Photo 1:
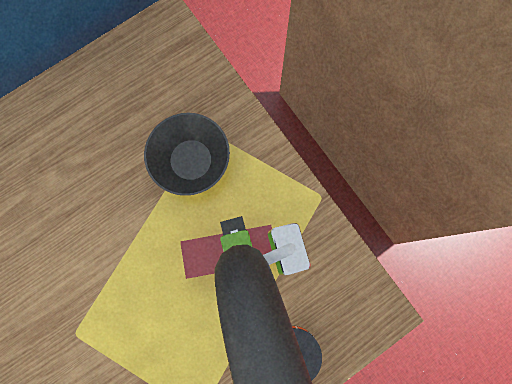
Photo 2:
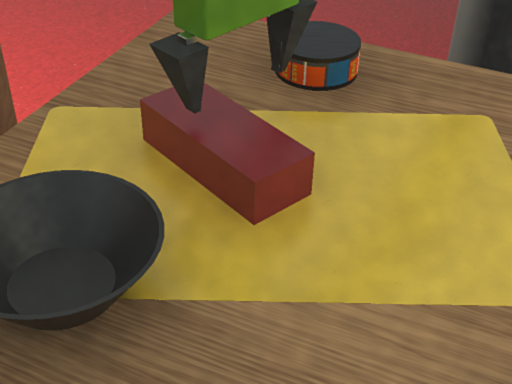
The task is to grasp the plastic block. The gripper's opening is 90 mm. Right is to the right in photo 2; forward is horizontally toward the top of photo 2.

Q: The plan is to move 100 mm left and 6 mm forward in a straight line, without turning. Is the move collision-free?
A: Yes.
